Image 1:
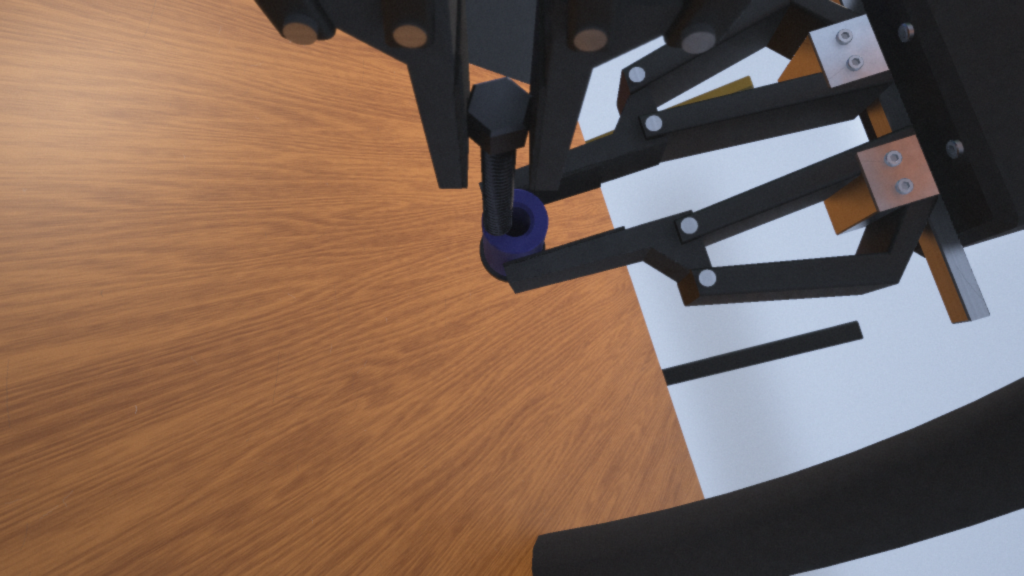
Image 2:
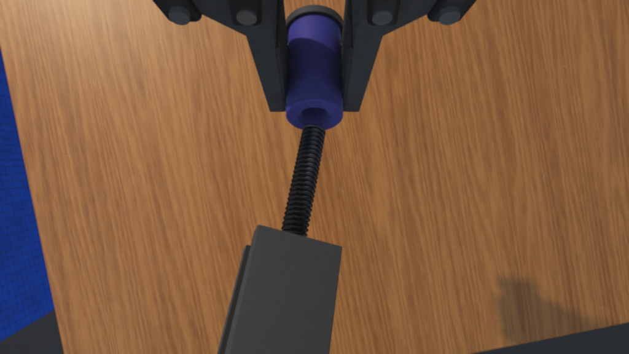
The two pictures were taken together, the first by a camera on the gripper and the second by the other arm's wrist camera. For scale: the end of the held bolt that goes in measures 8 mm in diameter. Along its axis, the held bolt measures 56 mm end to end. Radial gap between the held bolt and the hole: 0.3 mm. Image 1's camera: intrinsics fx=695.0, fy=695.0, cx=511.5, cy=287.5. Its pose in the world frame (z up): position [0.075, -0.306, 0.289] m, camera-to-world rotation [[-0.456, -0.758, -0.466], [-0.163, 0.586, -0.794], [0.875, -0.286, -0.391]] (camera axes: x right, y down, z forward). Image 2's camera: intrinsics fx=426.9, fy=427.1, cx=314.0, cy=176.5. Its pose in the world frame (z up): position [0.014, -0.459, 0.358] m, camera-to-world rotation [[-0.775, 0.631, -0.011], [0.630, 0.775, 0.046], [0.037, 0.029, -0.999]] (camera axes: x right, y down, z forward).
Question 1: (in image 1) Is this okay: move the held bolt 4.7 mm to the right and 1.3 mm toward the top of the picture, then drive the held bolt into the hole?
No. Swing the held bolt's rear end 10° toward the bottom of the picture, pivoting on its tip. Then make that move, and guide it straight in.
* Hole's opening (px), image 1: x=515, y=220
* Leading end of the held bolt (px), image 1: x=497, y=223
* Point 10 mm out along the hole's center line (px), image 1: x=515, y=210
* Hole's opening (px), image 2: x=314, y=116
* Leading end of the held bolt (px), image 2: x=314, y=130
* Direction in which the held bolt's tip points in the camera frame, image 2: [0.16, -0.87, 0.47]
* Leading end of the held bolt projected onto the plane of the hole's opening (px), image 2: x=314, y=125
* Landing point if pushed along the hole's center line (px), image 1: x=497, y=225
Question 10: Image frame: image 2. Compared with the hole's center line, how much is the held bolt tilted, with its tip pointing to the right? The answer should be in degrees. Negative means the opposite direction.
+9
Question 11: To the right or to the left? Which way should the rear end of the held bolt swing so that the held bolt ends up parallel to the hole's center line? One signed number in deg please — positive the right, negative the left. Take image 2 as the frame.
+9
